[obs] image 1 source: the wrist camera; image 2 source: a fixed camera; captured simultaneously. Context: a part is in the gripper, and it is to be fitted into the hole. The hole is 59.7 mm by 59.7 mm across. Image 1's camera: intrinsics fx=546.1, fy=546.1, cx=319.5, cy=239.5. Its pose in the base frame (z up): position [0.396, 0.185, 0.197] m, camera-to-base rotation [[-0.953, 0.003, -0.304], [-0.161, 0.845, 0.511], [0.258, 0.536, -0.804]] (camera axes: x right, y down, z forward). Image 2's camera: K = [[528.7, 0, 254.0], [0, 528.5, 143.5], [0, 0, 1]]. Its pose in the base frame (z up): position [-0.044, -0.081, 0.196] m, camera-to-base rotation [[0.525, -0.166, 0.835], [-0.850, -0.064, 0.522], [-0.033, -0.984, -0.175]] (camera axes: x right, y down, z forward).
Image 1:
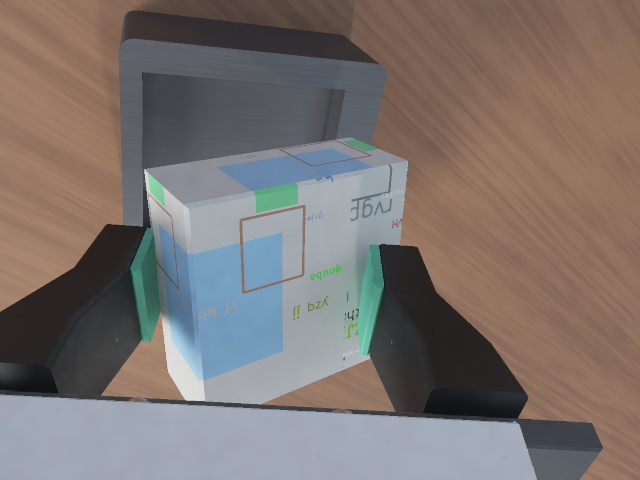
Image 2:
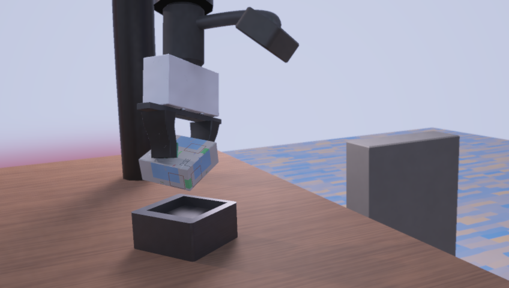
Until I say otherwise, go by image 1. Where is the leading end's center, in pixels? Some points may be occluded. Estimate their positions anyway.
(259, 251)
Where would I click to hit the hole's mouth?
(240, 174)
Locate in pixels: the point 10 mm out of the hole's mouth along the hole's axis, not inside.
(245, 188)
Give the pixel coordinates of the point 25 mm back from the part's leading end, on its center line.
(308, 293)
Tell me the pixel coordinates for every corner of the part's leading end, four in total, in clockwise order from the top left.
(147, 171), (346, 139), (337, 308), (169, 366)
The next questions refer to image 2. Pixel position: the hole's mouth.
(187, 206)
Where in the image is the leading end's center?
(181, 171)
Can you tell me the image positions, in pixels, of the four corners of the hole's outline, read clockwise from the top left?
(146, 210), (183, 195), (227, 202), (192, 218)
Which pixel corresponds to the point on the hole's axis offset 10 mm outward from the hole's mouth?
(187, 197)
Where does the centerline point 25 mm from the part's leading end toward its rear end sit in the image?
(178, 150)
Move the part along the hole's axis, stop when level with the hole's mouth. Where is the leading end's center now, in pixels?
(183, 205)
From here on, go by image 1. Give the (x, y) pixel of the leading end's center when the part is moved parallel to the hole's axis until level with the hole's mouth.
(240, 189)
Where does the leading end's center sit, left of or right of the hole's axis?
left
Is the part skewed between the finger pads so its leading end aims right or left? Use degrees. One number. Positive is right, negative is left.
-32.2
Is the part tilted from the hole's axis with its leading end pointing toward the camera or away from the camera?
away
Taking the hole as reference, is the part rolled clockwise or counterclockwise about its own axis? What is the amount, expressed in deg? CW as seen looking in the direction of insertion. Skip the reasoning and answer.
counterclockwise, 4.9°
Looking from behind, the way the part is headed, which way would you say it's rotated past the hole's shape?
Counterclockwise.
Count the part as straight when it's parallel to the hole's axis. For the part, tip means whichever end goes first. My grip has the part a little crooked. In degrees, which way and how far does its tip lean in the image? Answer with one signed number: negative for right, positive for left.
19.2°
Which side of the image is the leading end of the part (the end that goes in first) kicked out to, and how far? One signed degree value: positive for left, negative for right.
19.2°
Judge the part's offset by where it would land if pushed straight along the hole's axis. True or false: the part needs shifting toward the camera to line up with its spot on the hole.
True
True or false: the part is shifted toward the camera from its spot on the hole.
False
